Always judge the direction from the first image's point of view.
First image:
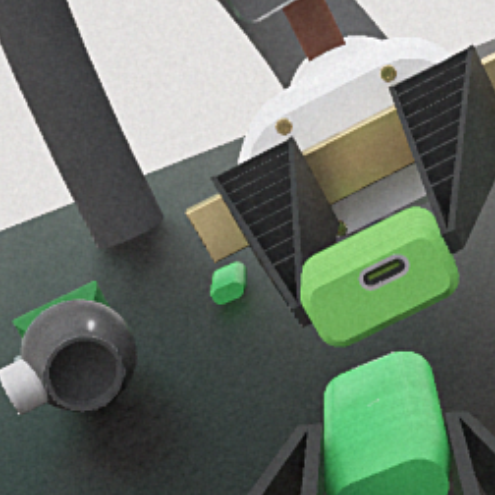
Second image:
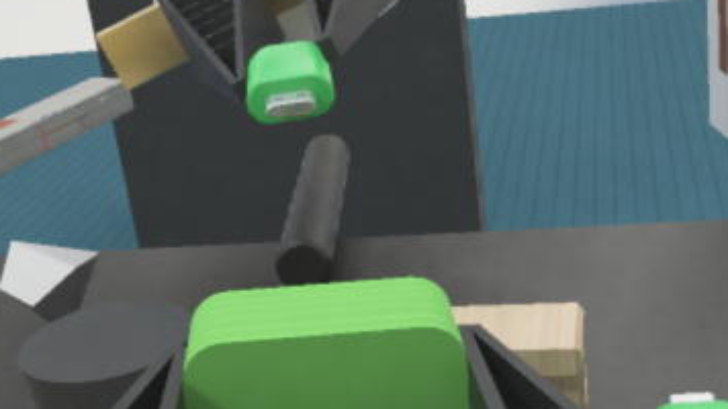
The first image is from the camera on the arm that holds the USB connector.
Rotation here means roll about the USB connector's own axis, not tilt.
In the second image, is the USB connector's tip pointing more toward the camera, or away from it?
toward
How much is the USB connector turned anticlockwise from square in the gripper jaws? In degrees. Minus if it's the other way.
18.4
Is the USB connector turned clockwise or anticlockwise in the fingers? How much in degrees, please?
anticlockwise, 18.4 degrees
